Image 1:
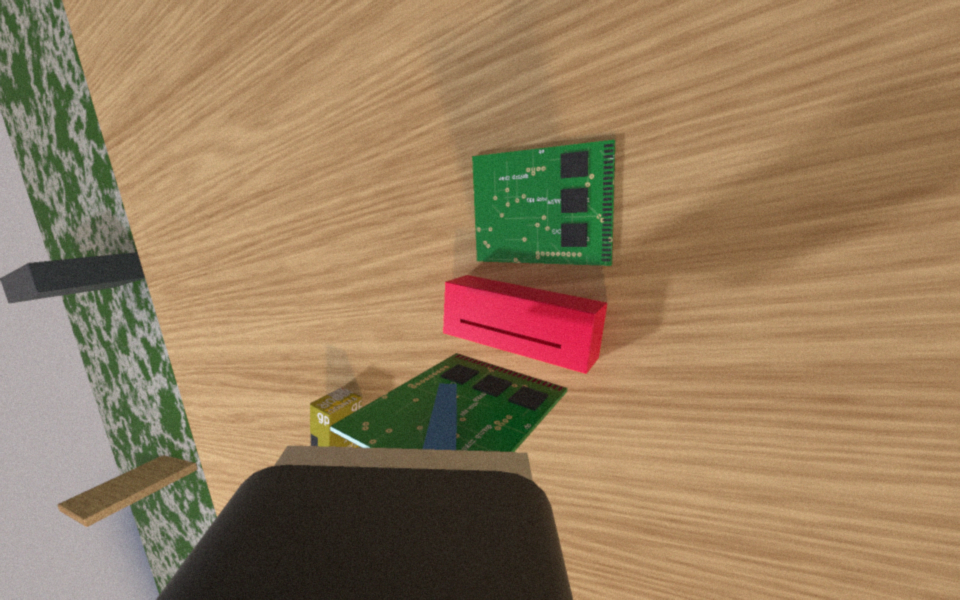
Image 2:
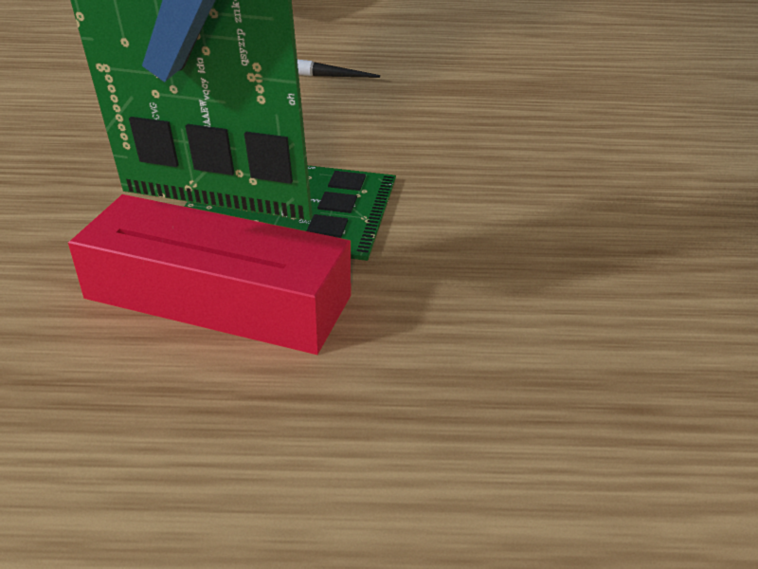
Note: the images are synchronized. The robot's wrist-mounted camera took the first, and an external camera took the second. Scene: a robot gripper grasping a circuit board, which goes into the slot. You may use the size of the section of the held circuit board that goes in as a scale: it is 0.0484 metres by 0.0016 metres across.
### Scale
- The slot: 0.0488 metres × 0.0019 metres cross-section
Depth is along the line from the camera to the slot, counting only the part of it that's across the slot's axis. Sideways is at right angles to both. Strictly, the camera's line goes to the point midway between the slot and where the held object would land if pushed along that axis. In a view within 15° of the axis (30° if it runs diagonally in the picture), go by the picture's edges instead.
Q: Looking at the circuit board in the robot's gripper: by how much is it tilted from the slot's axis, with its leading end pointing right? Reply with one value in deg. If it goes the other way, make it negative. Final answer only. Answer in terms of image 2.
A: 3

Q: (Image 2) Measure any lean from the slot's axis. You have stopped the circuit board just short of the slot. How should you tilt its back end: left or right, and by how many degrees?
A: Right, 3°

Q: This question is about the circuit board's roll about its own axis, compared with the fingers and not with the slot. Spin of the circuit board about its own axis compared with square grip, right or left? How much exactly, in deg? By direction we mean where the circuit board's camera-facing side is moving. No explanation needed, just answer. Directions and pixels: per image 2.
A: 0 degrees

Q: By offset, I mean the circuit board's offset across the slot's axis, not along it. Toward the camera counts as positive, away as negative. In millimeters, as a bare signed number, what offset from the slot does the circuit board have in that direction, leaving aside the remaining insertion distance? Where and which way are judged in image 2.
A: 11.6

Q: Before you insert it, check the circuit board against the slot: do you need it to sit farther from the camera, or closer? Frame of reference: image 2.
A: Farther

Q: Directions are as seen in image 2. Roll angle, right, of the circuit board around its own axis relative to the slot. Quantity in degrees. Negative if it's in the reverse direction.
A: 1
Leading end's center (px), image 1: (507, 370)
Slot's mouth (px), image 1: (507, 332)
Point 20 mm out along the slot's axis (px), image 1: (484, 347)
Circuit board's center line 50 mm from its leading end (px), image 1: (424, 435)
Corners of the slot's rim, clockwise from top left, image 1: (460, 318), (560, 344), (560, 348), (460, 322)
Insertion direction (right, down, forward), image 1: [0.51, -0.21, 0.84]
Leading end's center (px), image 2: (215, 204)
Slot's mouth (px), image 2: (199, 248)
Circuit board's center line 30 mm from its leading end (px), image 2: (192, 84)
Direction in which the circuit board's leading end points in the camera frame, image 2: [0.03, 0.78, 0.63]
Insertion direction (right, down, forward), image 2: [-0.02, 0.78, 0.62]
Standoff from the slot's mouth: 19.8 mm
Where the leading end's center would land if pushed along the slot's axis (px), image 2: (224, 271)
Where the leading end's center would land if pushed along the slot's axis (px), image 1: (528, 353)

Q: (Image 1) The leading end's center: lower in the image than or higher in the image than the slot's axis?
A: Lower

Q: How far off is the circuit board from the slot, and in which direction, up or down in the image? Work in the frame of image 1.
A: 12.6 mm down
